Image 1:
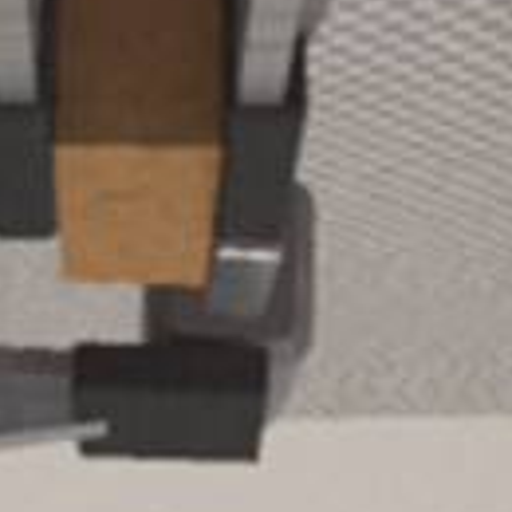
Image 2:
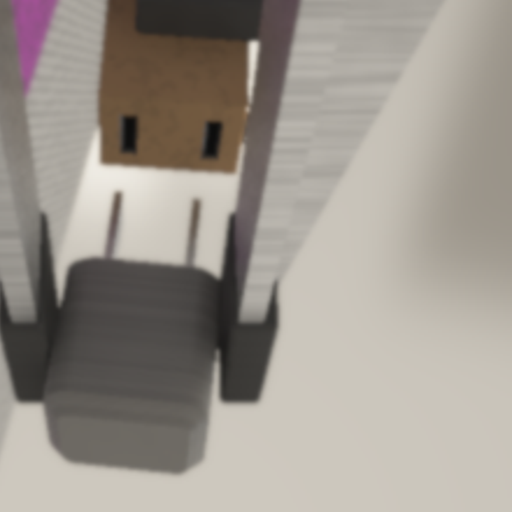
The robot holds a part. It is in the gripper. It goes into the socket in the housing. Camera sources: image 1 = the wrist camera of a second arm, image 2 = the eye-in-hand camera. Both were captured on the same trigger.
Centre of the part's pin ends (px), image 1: (252, 191)
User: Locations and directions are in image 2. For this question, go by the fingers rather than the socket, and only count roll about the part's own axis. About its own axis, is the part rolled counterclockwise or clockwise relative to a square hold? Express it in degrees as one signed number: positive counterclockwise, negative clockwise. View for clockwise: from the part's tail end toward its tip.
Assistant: 0
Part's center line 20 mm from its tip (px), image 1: (231, 269)
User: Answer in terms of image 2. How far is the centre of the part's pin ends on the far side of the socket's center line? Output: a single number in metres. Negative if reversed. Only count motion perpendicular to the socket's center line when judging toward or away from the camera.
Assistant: 0.0122
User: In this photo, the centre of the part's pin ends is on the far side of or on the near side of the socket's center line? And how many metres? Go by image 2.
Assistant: 0.0122 m to the far side
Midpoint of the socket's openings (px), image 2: (170, 137)
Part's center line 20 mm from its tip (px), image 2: (143, 307)
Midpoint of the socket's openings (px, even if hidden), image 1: (134, 186)
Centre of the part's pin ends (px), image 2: (157, 207)
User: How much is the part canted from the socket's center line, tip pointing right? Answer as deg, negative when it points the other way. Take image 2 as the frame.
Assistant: 4
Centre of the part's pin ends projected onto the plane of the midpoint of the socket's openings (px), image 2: (158, 194)
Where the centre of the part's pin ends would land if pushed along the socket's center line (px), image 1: (254, 178)
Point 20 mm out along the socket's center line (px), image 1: (131, 276)
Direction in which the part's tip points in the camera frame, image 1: [0.04, -0.23, -0.97]
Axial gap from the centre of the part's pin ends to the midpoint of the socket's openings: 0.0026 m
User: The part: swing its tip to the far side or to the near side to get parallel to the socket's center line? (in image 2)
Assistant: Near side
